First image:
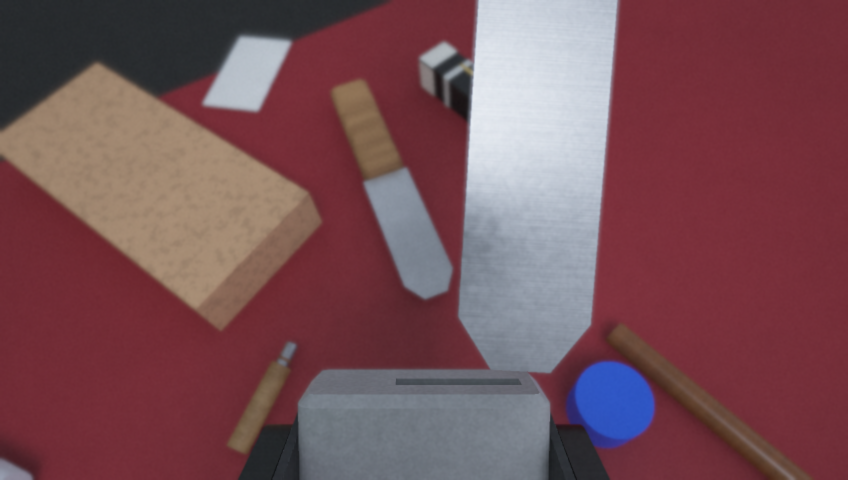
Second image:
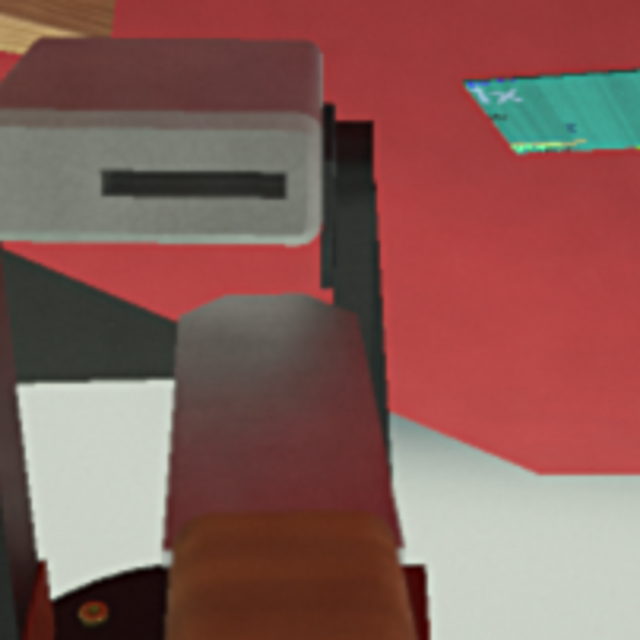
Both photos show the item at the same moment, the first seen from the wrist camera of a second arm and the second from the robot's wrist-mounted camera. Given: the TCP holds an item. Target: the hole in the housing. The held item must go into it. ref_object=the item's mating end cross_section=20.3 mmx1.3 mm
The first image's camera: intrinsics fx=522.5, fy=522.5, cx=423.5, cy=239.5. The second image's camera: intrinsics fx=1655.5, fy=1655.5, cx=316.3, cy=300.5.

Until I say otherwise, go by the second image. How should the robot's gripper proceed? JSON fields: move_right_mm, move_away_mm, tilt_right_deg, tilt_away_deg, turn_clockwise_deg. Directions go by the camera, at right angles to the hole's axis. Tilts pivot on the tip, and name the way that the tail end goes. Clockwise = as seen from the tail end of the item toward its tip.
{"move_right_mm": -10.8, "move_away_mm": -10.3, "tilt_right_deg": -3, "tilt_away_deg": 0, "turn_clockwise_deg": 0}
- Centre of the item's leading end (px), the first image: (520, 370)
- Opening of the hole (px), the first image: (457, 381)
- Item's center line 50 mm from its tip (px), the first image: (544, 42)
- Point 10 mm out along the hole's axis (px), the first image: (458, 326)
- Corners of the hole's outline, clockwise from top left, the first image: (396, 378), (518, 378), (521, 384), (395, 384)
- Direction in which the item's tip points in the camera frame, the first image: [-0.06, 1.00, 0.07]
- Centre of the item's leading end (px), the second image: (266, 296)
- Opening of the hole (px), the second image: (194, 184)
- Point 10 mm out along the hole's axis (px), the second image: (187, 208)
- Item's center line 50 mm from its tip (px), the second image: (279, 486)
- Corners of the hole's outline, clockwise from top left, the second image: (100, 169), (287, 172), (287, 199), (101, 196)
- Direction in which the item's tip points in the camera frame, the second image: [-0.05, -0.35, 0.94]
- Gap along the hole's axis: 5.9 mm
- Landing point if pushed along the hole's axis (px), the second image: (268, 280)
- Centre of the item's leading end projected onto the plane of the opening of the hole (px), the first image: (519, 407)
